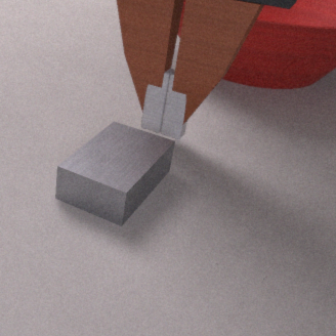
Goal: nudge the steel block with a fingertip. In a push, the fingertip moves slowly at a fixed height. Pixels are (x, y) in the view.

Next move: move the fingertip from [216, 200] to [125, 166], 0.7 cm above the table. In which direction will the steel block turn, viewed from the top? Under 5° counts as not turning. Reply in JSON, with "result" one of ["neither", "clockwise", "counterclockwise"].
{"result": "counterclockwise"}
